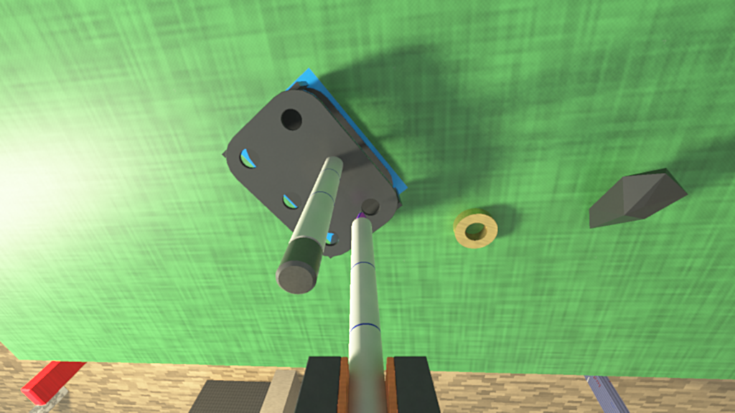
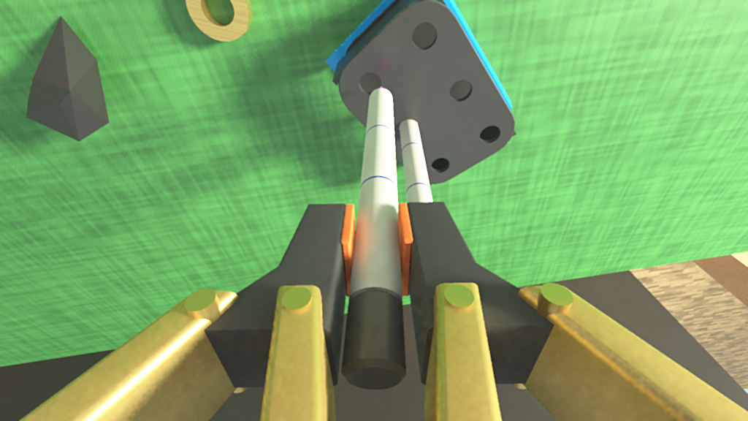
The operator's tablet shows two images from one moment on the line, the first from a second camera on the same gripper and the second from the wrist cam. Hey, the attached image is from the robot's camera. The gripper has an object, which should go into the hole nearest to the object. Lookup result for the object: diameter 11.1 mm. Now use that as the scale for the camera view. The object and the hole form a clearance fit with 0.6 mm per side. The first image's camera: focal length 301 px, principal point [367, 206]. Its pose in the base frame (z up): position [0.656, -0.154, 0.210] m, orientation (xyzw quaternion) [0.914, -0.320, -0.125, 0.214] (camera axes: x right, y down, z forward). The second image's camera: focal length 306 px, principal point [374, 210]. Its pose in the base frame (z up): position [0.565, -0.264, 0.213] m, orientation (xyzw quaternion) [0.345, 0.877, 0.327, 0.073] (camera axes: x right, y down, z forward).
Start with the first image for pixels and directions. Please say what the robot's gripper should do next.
Swing the object's tail end 4° toward the camera, pivoting on its leading end. Shift the object 5.9 mm right. Then push it straight in.
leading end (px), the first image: [361, 211]
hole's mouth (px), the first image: [370, 207]
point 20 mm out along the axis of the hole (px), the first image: [371, 220]
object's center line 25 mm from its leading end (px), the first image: [362, 232]
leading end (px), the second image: [381, 87]
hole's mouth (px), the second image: [370, 83]
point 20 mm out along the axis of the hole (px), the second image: [369, 99]
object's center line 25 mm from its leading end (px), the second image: [380, 105]
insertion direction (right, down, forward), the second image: [0.01, -0.69, 0.72]
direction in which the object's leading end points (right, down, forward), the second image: [0.03, -0.64, 0.76]
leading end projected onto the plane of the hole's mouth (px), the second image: [381, 83]
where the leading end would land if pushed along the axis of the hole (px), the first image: [361, 207]
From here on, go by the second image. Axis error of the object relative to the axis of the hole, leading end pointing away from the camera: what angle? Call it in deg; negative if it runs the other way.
4
